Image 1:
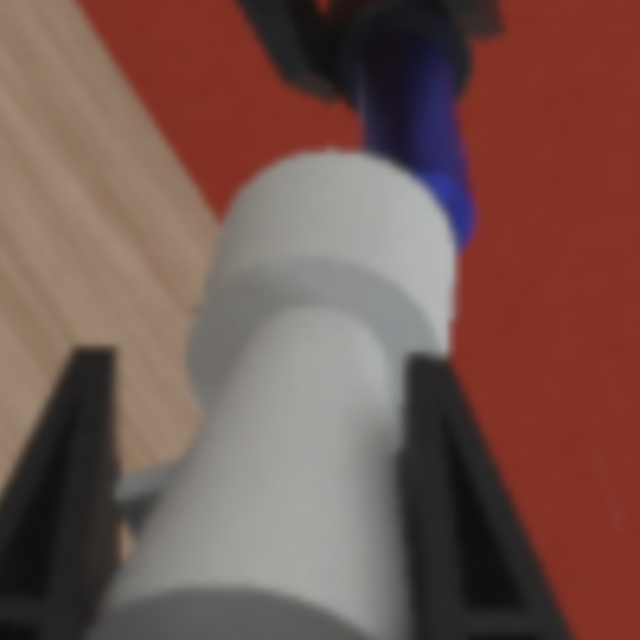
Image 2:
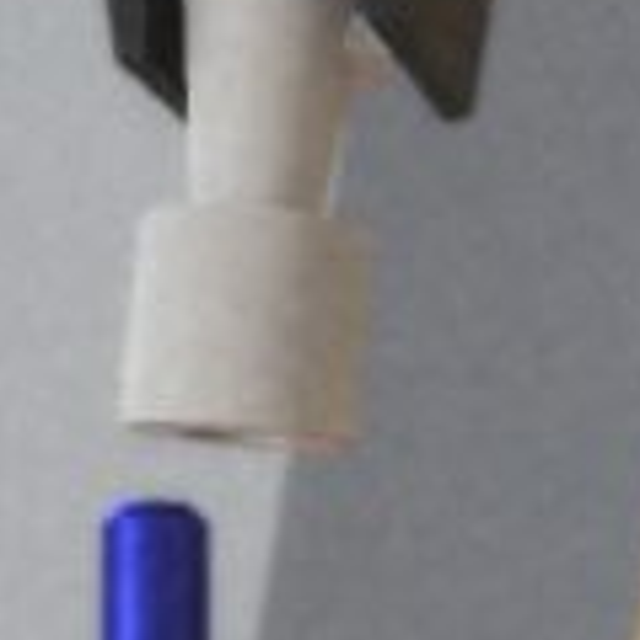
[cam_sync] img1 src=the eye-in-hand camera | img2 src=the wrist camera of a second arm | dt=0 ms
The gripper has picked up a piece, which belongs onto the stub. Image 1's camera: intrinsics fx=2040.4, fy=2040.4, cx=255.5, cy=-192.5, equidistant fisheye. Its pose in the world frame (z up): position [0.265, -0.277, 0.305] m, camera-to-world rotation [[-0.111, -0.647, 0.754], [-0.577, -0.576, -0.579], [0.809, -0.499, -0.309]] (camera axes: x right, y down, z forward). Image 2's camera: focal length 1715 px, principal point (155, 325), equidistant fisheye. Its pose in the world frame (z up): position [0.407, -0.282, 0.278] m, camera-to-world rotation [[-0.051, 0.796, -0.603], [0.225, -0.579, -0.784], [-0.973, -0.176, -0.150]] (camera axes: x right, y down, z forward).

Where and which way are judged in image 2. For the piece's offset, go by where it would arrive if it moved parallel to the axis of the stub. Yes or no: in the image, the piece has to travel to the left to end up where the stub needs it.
Yes
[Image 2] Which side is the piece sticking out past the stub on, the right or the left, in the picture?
right
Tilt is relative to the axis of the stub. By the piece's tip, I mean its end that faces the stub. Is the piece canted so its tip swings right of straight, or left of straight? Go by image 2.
Left
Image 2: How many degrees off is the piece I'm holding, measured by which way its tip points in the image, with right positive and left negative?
-6°
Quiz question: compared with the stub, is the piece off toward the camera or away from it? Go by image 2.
Toward it
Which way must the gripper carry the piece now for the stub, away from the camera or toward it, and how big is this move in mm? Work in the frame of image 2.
Away from the camera, 2.5 mm.
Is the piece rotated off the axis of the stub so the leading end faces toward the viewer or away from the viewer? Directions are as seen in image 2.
away
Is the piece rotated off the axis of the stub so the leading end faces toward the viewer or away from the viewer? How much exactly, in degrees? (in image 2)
away, 3 degrees
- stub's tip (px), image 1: (422, 229)
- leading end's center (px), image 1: (336, 255)
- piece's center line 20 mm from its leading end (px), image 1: (303, 420)
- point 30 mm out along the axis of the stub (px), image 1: (453, 487)
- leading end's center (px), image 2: (235, 438)
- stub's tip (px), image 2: (155, 503)
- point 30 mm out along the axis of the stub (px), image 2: (155, 85)
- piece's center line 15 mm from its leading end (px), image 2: (256, 219)
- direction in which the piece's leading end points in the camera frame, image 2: [-0.10, 0.98, -0.16]
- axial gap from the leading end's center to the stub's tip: 4.1 mm
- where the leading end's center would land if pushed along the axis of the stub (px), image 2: (236, 499)
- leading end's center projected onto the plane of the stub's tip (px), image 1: (335, 226)
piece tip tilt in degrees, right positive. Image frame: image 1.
7
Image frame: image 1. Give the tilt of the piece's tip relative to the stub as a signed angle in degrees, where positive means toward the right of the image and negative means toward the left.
+7°
